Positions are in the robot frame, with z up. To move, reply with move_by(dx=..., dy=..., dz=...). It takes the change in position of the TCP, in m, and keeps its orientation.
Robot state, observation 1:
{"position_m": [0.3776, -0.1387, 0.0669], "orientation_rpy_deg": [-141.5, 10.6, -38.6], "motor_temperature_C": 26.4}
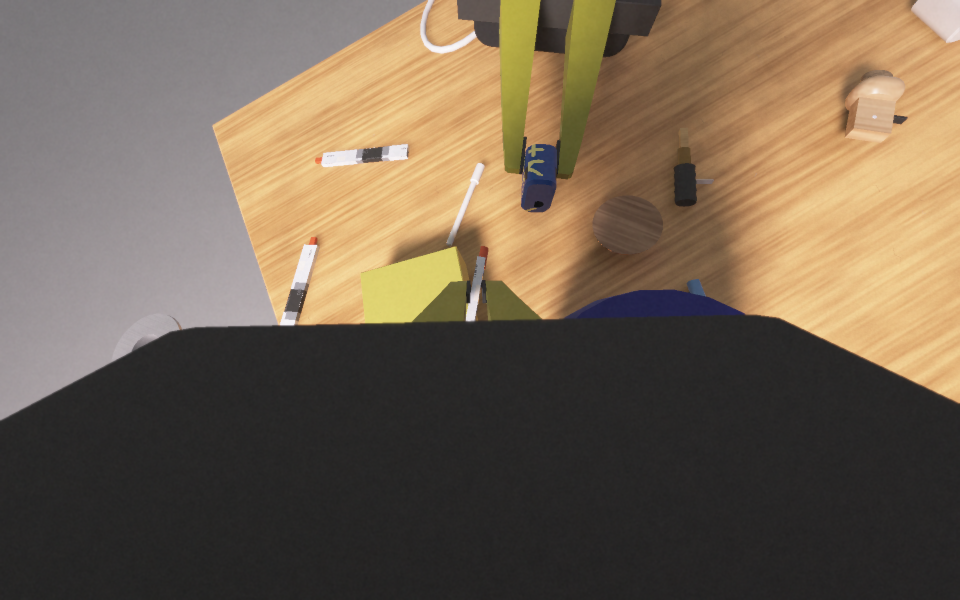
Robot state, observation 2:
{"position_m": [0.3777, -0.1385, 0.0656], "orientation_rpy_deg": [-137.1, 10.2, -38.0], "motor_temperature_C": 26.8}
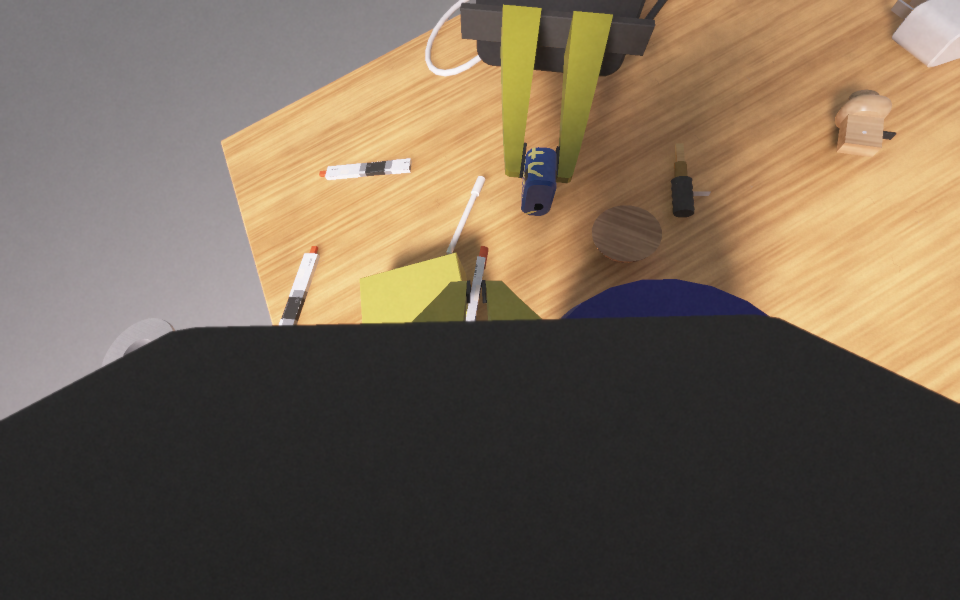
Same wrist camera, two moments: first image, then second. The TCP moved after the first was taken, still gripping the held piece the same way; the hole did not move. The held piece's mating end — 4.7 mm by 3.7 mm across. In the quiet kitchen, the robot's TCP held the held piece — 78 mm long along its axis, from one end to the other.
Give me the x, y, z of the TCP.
[0.3777, -0.1385, 0.0656]
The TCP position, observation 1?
[0.3776, -0.1387, 0.0669]
